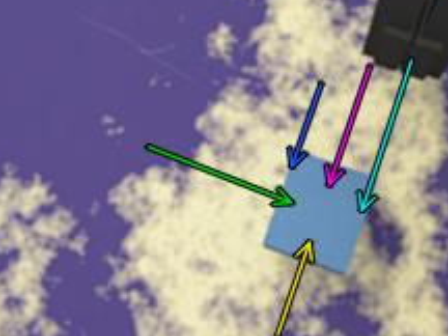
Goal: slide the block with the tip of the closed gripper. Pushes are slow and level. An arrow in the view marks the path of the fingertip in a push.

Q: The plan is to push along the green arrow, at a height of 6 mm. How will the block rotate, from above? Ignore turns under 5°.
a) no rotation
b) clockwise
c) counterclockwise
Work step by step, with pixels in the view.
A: The push goes from (147, 146) to (291, 202).
In the view, it goes mostly right.
The center of mass is at (319, 213).
The push's line passes through the center of mass.
Pushing right, through the center of mass, slides it with almost no turn.
Answer: a
